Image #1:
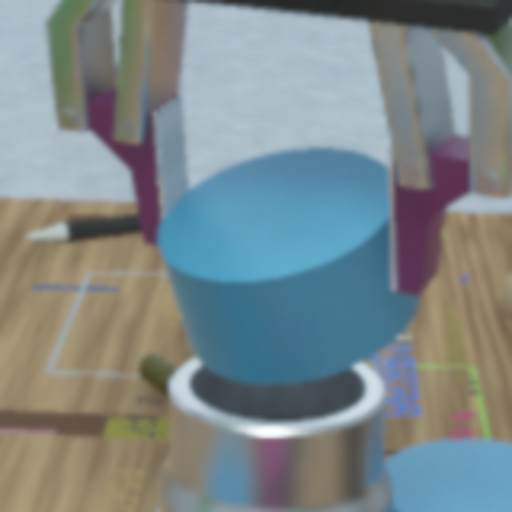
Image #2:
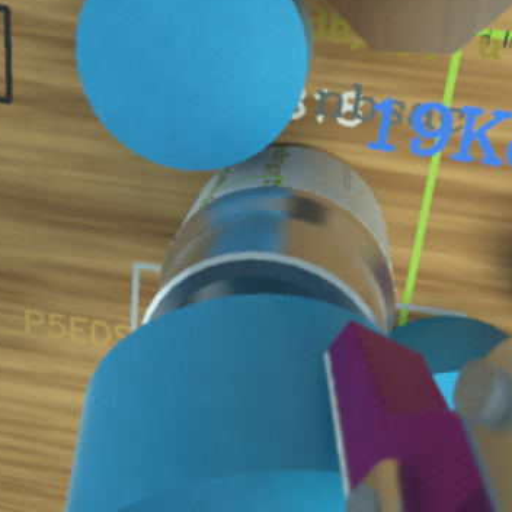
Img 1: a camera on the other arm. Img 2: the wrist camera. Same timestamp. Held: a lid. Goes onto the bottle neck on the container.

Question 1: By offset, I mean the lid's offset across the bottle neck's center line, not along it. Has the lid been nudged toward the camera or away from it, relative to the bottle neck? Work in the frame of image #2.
Toward it

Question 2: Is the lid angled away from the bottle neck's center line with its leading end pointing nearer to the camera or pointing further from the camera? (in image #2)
nearer

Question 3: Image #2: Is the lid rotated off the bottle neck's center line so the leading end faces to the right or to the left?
left

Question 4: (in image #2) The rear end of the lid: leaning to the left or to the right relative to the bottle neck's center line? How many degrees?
14° right

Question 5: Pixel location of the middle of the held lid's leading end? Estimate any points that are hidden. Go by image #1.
(303,311)

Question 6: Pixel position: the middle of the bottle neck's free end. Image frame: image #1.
(277,384)

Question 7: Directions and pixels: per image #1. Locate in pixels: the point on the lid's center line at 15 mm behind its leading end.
(288,253)

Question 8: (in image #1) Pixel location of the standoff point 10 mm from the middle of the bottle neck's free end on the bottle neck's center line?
(278,341)

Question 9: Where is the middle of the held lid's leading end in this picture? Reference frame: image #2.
(250,409)

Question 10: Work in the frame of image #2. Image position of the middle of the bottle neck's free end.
(260,370)

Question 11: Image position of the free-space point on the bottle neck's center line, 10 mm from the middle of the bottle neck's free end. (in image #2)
(253,405)

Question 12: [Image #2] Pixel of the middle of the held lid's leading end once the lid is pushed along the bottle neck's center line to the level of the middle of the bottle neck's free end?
(263,346)

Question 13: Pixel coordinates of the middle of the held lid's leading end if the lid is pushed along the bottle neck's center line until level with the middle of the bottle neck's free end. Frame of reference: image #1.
(301,384)
